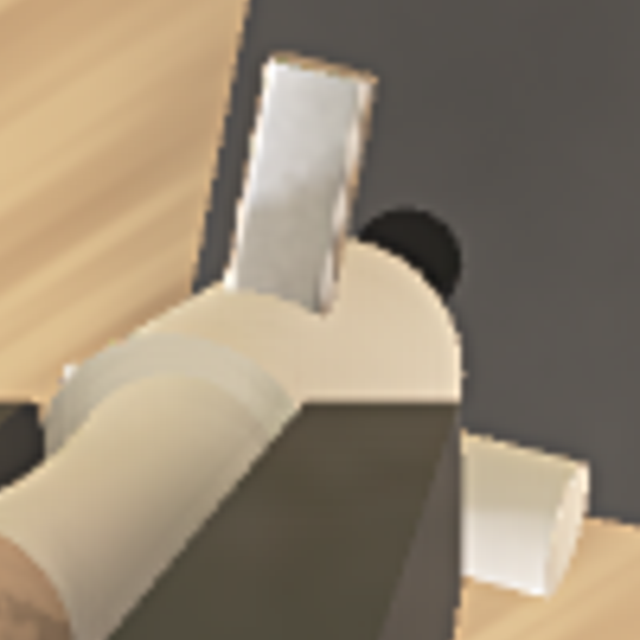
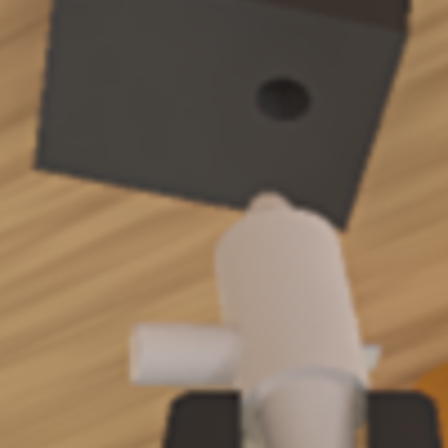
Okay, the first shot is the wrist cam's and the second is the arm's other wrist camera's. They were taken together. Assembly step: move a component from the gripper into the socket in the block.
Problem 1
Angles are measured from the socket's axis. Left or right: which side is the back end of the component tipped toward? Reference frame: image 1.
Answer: Left
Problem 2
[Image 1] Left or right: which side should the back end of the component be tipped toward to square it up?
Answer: Right
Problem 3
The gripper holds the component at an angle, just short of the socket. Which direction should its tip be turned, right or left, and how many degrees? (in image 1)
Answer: Left, 12 degrees
